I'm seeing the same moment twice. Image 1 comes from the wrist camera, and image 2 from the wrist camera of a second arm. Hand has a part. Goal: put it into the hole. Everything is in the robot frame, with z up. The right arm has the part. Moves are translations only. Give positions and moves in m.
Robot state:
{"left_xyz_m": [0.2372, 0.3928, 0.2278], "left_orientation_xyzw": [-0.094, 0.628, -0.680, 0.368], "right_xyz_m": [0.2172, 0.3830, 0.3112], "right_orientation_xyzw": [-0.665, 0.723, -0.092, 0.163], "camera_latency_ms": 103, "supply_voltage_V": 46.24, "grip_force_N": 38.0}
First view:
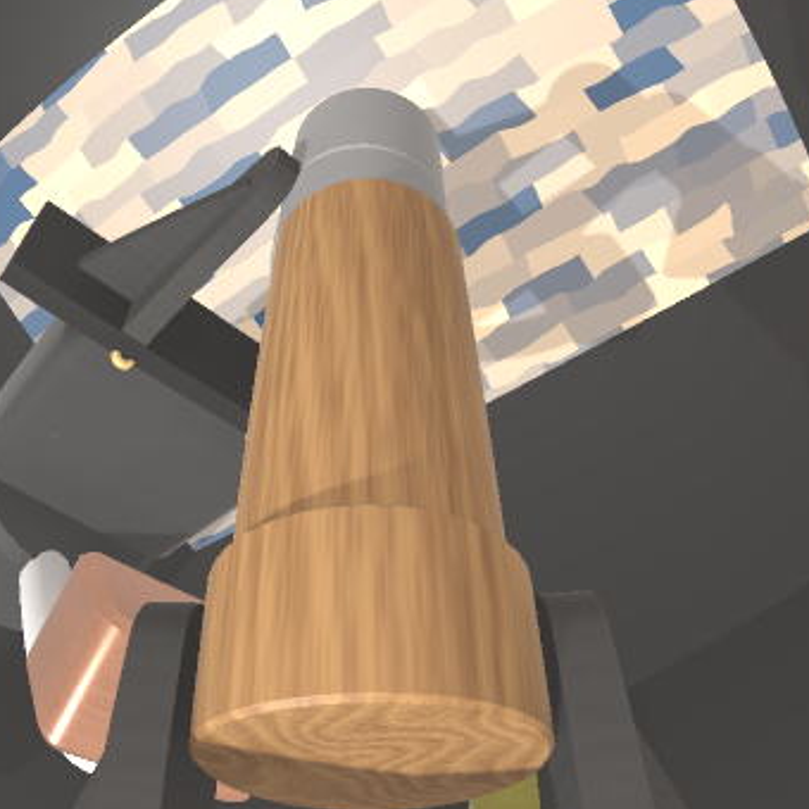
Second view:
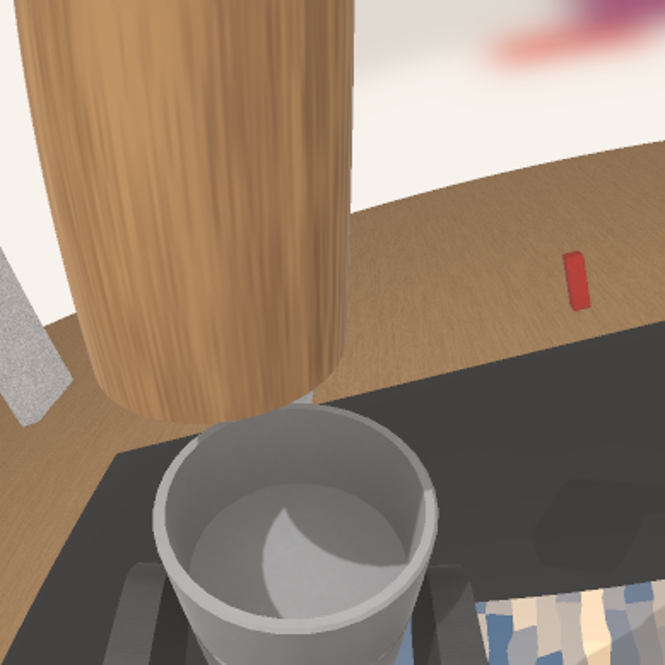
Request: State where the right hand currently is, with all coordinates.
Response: [0.2172, 0.3830, 0.3112]
